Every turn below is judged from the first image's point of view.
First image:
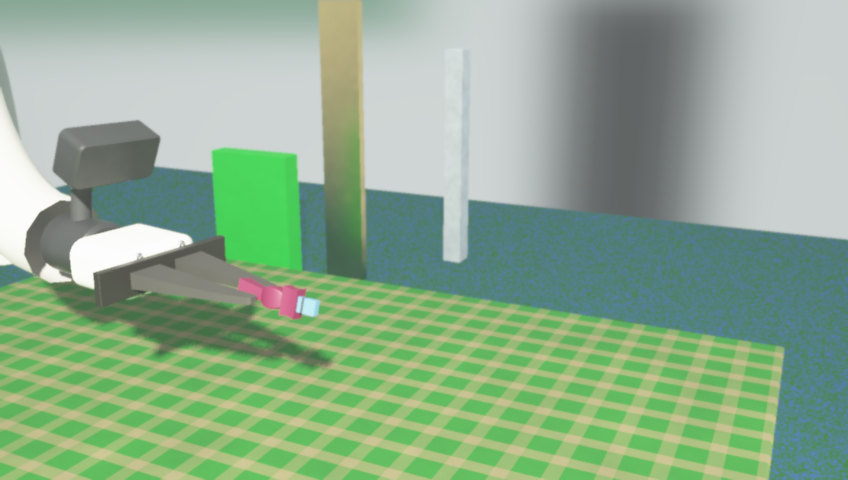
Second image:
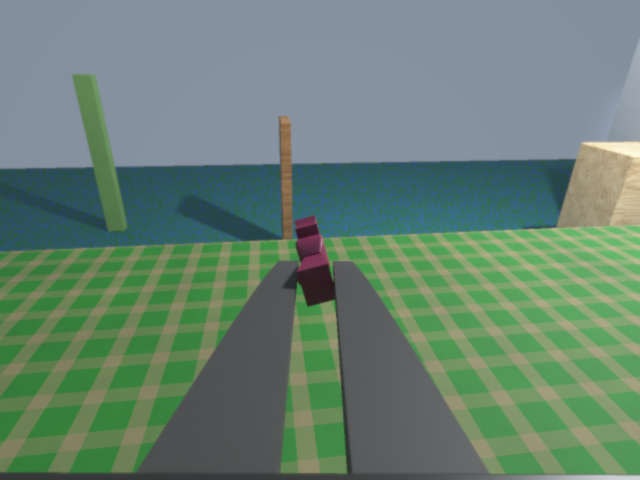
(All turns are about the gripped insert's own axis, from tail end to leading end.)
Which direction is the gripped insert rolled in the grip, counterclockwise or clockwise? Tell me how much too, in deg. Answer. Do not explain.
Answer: 15 deg clockwise
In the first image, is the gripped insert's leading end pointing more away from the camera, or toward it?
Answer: Toward
